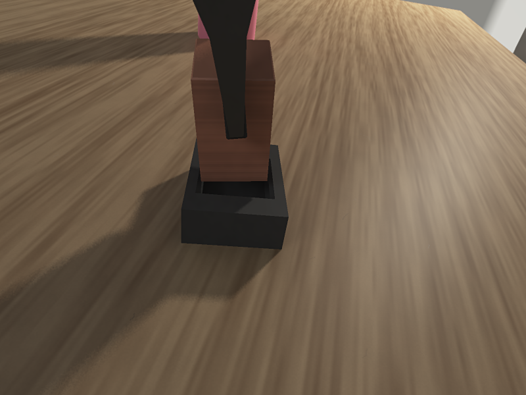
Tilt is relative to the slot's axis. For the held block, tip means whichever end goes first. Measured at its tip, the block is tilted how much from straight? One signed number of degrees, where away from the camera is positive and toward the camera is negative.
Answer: +12°
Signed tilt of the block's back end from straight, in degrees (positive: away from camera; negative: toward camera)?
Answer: -12°
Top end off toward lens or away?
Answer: toward
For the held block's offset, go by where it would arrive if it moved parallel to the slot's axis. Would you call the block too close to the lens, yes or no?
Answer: No
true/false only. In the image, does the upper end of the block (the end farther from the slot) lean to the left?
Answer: true
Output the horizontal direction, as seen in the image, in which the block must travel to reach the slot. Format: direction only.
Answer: right
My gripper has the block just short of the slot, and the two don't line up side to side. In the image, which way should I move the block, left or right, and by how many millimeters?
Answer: Right, 1.8 mm
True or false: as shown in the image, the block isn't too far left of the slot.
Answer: False
